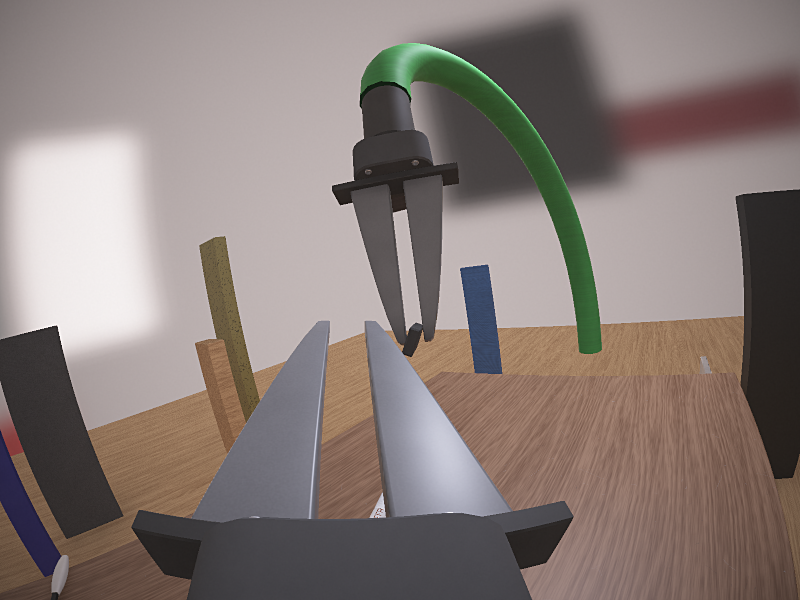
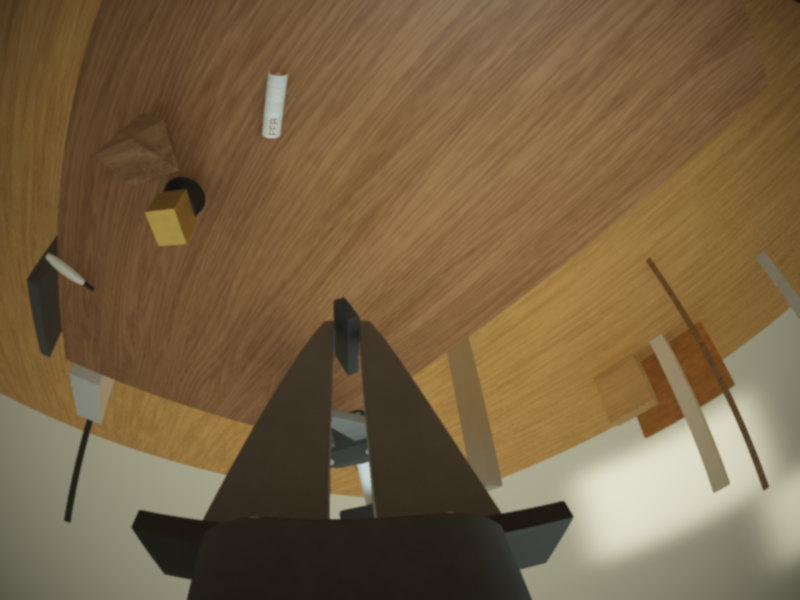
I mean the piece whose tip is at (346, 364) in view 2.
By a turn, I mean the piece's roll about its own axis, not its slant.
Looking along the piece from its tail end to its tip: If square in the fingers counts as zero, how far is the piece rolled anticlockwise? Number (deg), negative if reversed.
27
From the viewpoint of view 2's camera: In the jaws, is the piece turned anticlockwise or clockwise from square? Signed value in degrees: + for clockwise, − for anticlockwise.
-27
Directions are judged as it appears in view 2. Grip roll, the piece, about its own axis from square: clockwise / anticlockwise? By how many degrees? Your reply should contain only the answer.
27° anticlockwise
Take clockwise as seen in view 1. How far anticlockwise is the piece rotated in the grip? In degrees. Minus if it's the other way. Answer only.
-27
